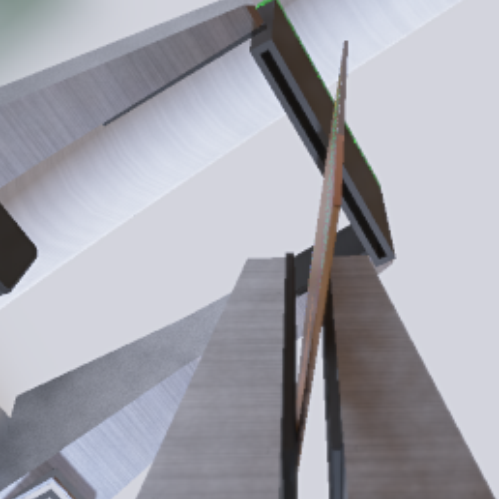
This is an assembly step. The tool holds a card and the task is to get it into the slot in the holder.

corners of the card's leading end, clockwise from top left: (342, 47), (347, 47), (314, 270), (310, 270)
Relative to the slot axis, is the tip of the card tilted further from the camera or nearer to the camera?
further
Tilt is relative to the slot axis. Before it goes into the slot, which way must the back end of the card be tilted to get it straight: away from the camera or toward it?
The back end must be tilted 4° away from the camera.
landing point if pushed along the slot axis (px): (327, 162)
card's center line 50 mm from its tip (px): (317, 272)
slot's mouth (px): (327, 161)
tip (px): (327, 165)
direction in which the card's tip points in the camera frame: [0.07, -0.43, 0.90]
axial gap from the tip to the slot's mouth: 2 mm
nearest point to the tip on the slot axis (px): (327, 164)
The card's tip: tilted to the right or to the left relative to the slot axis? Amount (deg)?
right, 4 degrees
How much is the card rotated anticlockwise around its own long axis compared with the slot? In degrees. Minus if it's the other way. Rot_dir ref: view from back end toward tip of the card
-36
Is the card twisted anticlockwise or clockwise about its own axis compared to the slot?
clockwise
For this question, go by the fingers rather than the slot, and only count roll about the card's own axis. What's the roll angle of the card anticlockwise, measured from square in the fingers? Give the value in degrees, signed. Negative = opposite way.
-9
